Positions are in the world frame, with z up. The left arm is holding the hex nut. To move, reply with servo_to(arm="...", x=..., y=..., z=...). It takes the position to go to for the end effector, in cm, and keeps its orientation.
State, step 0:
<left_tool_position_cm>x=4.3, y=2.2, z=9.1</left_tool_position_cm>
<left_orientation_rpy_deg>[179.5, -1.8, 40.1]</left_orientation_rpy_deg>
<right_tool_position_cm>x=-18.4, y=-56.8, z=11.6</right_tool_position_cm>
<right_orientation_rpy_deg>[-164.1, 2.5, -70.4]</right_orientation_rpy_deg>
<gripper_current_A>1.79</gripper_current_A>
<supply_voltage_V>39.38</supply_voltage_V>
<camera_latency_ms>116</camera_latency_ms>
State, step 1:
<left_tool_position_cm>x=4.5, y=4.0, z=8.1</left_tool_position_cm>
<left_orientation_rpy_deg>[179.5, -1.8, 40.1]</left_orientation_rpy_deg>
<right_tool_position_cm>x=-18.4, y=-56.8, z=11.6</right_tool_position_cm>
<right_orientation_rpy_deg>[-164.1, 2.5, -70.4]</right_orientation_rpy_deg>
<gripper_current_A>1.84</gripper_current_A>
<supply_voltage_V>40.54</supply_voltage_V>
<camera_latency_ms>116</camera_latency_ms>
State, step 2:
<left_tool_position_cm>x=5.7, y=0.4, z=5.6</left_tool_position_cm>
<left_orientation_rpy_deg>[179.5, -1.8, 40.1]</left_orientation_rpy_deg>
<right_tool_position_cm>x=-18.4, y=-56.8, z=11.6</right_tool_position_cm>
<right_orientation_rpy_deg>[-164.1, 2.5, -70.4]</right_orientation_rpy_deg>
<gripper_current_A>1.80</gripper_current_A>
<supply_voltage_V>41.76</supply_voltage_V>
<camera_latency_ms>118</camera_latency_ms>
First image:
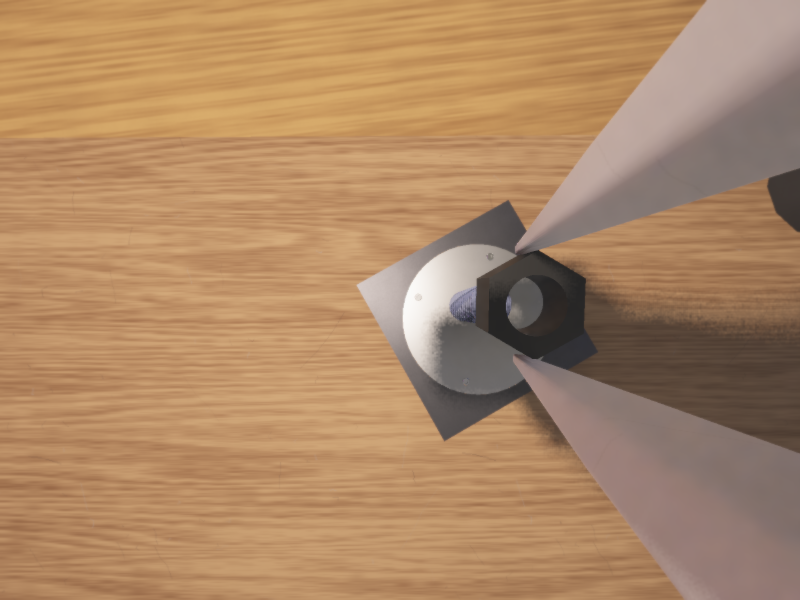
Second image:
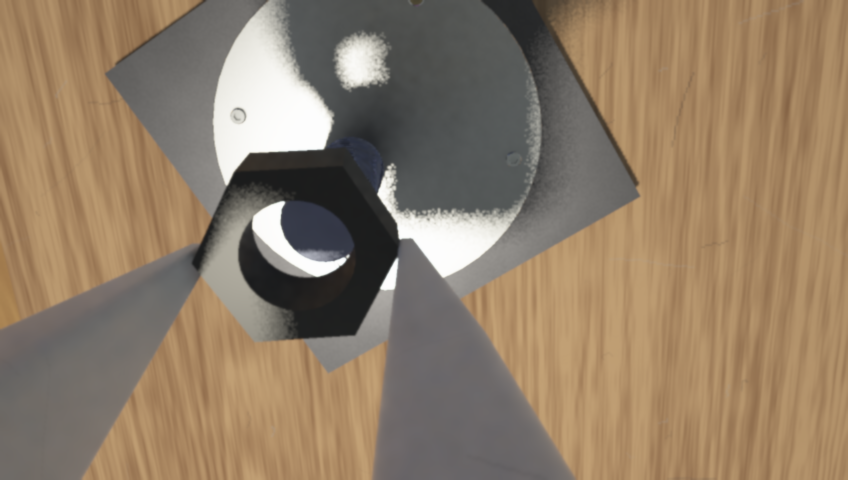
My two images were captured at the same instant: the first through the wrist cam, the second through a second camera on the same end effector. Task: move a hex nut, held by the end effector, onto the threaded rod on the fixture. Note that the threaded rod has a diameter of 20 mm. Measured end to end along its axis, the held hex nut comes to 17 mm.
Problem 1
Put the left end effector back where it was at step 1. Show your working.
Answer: Now at x=5.7, y=0.4, z=5.6
Move by x=-1.2, y=3.6, z=2.5
x: 5.7 - 1.2 = 4.5
y: 0.4 + 3.6 = 4.0
z: 5.6 + 2.5 = 8.1
Answer: servo_to(arm="left", x=4.5, y=4.0, z=8.1)
